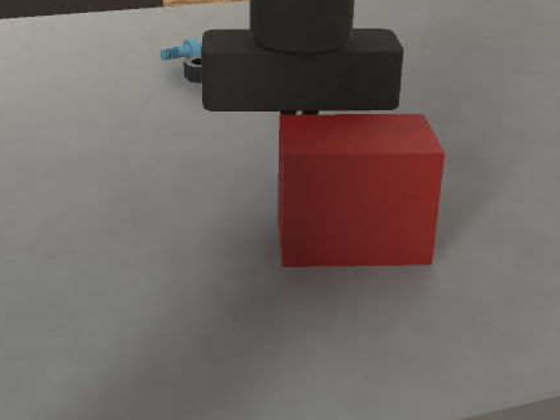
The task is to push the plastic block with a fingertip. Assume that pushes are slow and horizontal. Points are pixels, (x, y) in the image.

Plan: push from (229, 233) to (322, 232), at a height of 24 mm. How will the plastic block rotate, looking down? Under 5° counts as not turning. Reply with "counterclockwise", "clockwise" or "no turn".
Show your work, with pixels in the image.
In the image, it goes mostly right.
The center of mass is at (354, 188). Projected to the push's height, it's at (353, 210).
The push's line passes below the center of mass.
Pushing right, below the center of mass, turns it counterclockwise.
Answer: counterclockwise
